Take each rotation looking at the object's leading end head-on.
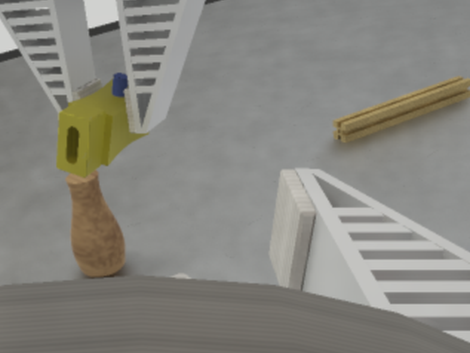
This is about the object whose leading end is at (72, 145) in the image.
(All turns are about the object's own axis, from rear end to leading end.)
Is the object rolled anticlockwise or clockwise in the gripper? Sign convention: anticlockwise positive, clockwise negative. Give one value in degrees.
-16.1
